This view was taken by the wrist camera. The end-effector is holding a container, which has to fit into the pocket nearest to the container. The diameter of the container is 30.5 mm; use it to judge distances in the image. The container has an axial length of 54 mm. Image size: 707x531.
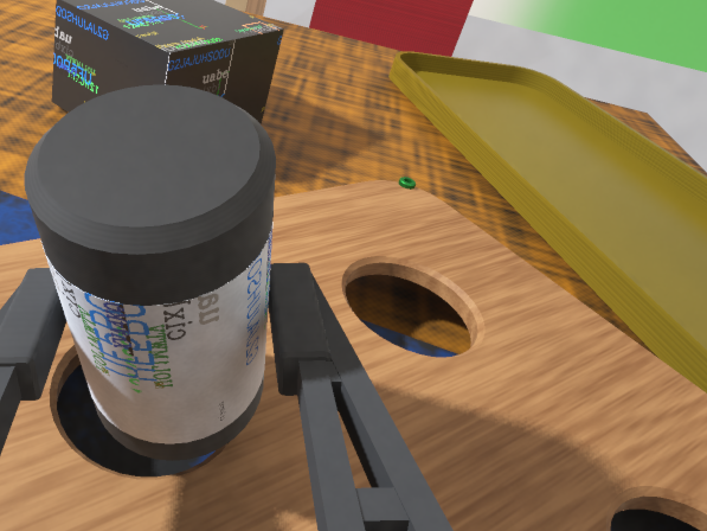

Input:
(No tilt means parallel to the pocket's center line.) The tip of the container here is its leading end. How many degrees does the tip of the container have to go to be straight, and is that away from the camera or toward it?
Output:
12.6°, toward the camera
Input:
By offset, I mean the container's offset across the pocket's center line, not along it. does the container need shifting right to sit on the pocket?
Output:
no
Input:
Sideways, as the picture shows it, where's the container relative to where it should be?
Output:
Too far right
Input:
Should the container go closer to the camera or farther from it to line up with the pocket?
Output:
Farther
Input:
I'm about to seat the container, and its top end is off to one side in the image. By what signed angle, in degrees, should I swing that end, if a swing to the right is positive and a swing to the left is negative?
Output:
10.3°
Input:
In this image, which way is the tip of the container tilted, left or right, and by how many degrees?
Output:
Right, 10.3 degrees
